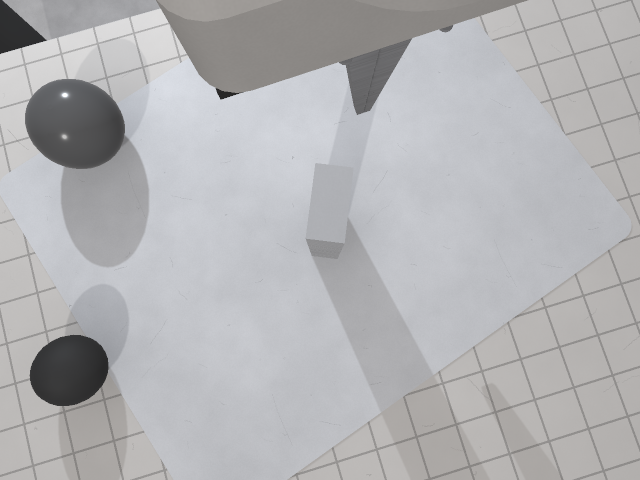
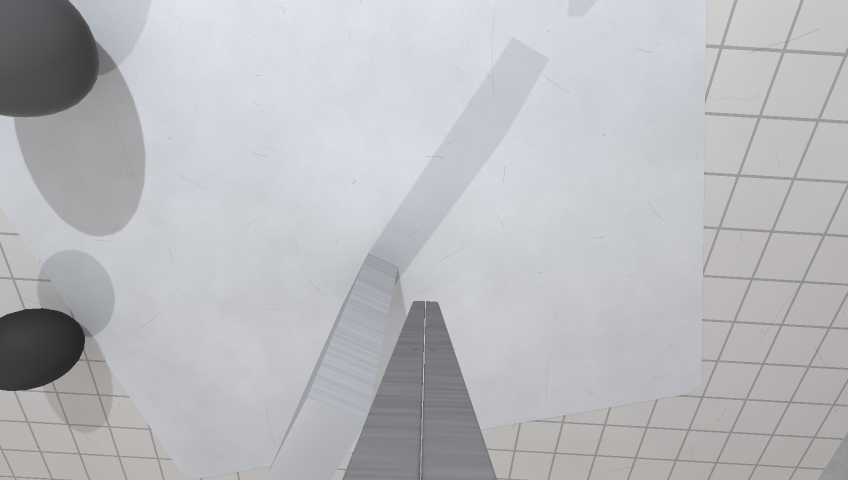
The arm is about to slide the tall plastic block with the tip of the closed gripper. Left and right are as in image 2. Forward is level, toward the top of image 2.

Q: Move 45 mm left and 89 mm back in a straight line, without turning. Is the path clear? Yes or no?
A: No
